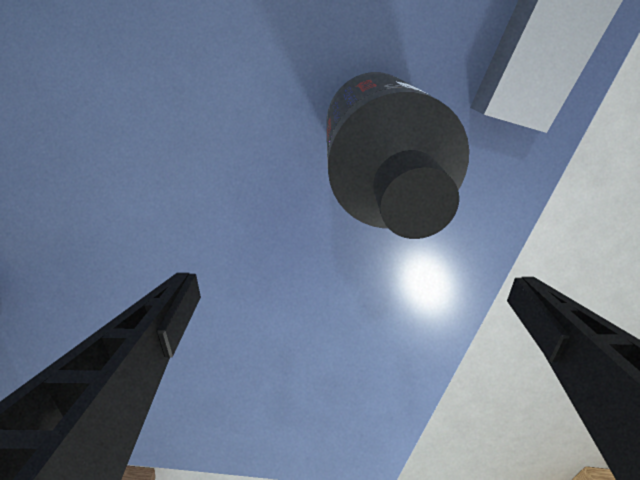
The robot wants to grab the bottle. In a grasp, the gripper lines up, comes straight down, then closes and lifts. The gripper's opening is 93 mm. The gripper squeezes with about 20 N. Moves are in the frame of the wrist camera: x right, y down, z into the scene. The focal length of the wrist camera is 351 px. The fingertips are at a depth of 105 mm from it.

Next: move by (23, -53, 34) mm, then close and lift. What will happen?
It slips out as the fingers close.

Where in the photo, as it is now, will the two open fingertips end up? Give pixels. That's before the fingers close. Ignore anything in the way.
(286, 141) and (521, 143)

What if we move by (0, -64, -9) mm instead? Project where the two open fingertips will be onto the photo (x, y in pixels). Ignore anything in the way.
(187, 54) and (528, 57)

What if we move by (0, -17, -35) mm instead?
(139, 222) and (604, 227)

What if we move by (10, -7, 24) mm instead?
(248, 256) and (500, 259)
